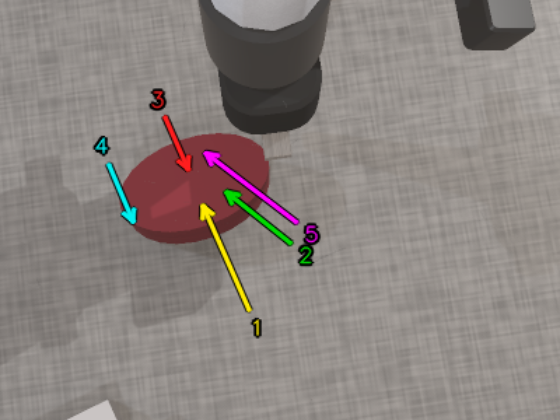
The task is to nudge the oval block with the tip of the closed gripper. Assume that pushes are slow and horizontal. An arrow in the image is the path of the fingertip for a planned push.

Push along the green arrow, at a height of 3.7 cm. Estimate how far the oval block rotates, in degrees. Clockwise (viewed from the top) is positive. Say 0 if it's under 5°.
-9
